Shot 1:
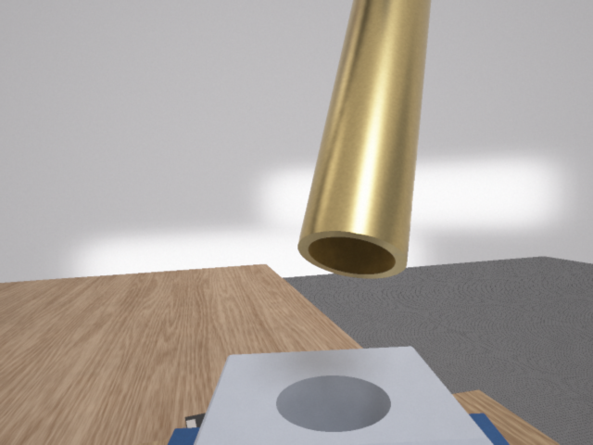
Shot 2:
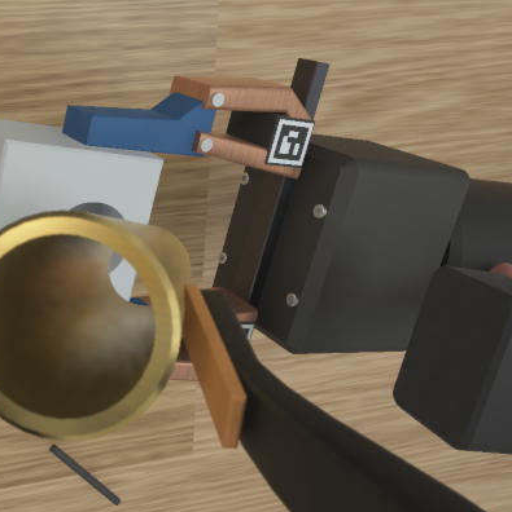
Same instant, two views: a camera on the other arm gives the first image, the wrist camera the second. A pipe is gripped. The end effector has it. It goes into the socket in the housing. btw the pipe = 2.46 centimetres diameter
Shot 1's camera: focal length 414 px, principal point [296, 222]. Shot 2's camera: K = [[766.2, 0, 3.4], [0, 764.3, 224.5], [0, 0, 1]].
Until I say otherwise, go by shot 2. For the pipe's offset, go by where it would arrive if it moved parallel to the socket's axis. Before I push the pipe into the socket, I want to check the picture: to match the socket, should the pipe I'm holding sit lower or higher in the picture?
lower
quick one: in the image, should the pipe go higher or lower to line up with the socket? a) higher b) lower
b
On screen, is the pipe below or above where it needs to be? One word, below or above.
above
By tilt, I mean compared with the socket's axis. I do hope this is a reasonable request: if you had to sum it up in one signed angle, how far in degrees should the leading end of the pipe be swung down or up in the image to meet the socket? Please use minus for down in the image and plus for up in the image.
+19°
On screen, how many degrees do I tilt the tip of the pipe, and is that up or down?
19°, up
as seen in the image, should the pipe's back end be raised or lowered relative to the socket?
it should be lowered.
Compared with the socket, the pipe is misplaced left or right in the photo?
Right
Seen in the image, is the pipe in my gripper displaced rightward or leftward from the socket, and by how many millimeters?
Rightward, 4.0 mm
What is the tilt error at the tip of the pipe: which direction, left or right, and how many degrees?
Right, 26°
